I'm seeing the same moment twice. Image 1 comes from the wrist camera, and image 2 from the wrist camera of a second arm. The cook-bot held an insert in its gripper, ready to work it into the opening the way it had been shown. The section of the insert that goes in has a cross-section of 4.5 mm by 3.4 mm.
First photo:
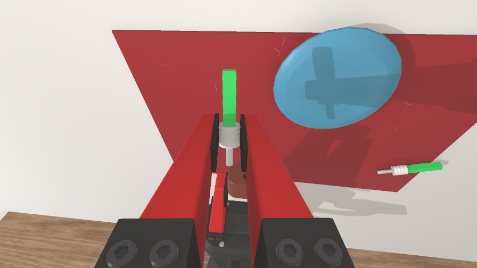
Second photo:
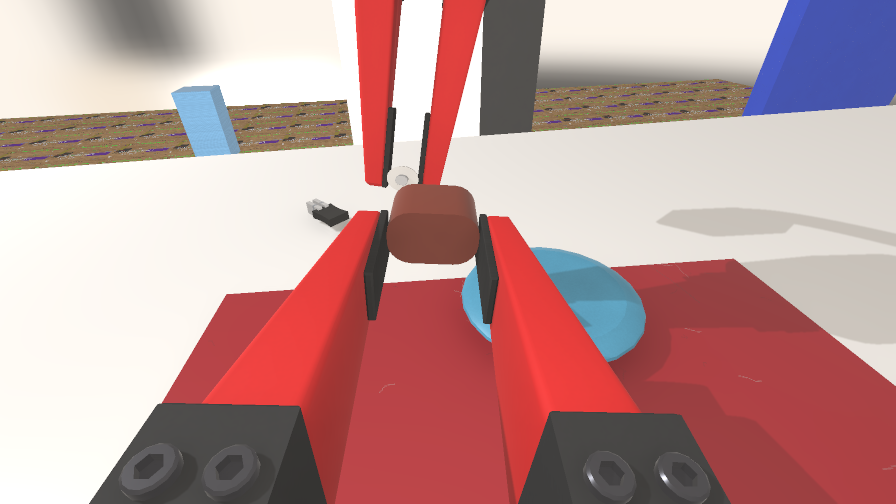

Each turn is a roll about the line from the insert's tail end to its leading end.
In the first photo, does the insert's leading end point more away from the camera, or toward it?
away

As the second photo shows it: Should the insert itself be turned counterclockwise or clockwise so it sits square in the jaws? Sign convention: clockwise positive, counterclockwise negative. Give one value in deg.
-1
